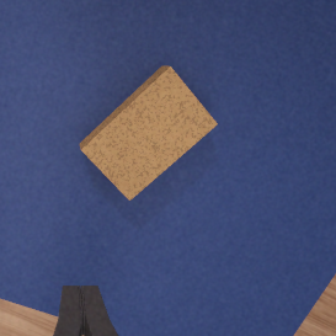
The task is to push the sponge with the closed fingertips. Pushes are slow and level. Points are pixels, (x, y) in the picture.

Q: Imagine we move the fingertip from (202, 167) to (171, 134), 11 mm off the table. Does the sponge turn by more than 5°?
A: Yes.
